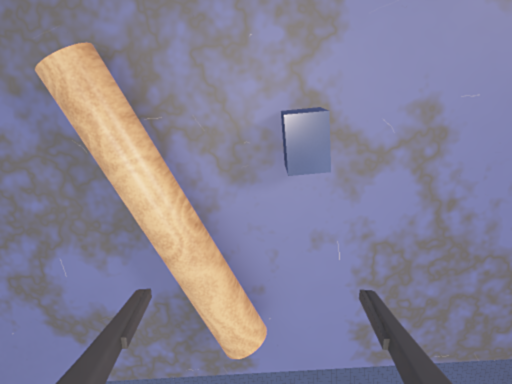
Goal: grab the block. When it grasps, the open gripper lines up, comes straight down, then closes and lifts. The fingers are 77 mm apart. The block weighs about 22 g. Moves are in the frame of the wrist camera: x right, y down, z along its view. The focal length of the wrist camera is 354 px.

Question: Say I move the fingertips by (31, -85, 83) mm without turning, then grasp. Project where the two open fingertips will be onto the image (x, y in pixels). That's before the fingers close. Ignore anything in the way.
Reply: (242, 114) and (369, 114)

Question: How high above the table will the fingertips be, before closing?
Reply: 6 mm

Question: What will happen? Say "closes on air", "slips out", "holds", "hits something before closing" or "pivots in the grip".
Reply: holds

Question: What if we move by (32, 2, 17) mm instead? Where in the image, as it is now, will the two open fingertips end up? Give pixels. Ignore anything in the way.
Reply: (239, 286) and (422, 286)

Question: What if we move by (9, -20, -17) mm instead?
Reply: (164, 247) and (401, 248)
